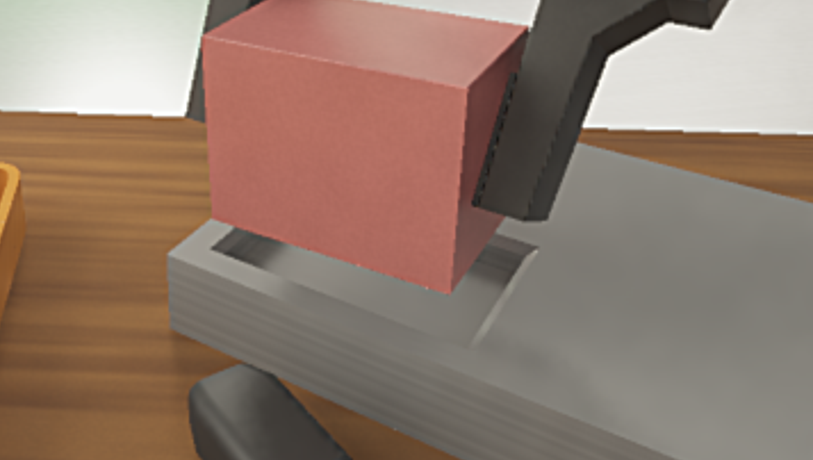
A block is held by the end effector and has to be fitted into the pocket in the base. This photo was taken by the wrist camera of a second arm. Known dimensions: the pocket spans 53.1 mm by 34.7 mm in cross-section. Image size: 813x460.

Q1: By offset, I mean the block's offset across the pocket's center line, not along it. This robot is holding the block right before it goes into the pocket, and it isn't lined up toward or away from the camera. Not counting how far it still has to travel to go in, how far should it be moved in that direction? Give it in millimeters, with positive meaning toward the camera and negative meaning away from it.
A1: -9.8 mm

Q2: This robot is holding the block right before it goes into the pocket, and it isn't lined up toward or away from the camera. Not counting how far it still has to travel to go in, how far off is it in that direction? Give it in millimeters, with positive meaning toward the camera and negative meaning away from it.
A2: +9.8 mm

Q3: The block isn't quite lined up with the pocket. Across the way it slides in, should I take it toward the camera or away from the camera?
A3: away

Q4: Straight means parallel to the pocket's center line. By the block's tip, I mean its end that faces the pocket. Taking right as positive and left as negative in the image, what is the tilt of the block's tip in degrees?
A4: 3°

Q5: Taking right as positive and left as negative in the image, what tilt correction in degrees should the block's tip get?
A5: -3°

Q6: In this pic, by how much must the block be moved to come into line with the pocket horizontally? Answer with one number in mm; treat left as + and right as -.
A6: -3.6 mm
